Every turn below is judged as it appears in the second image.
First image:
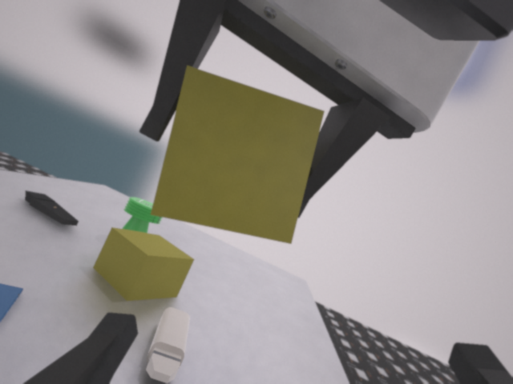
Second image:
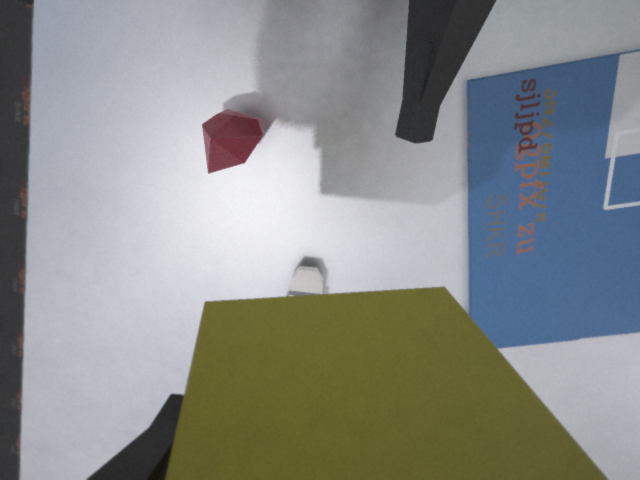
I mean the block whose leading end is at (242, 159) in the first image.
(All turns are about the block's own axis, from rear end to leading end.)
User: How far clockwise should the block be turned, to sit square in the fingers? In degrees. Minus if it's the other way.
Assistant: +14
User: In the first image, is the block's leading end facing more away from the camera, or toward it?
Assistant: toward
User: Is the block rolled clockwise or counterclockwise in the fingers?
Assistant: counterclockwise
